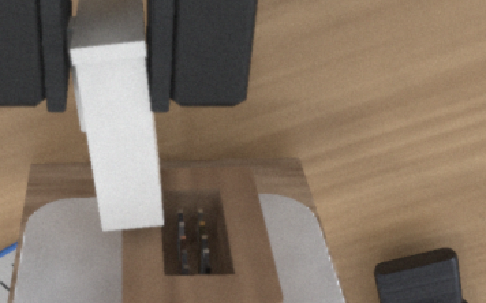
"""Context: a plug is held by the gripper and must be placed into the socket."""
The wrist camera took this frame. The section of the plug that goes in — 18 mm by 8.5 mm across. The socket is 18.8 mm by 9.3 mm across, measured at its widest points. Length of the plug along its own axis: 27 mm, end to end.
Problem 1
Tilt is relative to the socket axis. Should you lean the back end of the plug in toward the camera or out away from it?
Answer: toward
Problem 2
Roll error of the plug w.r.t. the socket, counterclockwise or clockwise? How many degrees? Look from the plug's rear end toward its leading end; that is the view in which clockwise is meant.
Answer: 0.0°
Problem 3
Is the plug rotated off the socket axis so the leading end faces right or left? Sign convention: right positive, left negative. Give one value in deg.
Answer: 5.7
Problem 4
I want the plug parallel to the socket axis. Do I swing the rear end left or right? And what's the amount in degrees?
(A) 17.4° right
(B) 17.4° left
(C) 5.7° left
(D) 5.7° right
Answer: D
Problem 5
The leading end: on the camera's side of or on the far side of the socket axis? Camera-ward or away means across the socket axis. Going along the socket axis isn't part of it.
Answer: Far side
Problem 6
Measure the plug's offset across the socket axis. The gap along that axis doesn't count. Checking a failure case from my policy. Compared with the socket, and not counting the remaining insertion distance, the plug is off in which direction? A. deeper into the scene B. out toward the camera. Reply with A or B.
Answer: A
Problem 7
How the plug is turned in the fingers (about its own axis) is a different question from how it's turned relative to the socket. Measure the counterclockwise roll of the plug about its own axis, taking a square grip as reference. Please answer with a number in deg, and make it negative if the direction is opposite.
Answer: -0.4
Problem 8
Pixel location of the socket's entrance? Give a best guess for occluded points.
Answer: [194, 229]
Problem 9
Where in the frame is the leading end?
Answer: [132, 194]
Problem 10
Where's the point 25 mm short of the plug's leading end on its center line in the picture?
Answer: [111, 35]
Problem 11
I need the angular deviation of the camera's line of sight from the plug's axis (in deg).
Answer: 58.0°
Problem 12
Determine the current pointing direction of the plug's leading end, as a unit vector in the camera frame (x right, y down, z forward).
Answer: [0.12, 0.87, 0.48]
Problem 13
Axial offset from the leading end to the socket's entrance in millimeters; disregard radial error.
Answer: 1 mm
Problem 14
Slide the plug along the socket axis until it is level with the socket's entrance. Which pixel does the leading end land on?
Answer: [133, 201]
